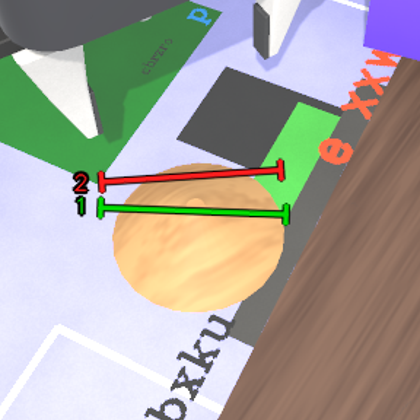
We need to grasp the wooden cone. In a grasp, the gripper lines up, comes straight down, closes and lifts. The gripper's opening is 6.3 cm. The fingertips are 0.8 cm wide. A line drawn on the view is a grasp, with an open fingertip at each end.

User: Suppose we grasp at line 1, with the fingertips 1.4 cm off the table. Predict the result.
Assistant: It slips out of the fingers as they lift.
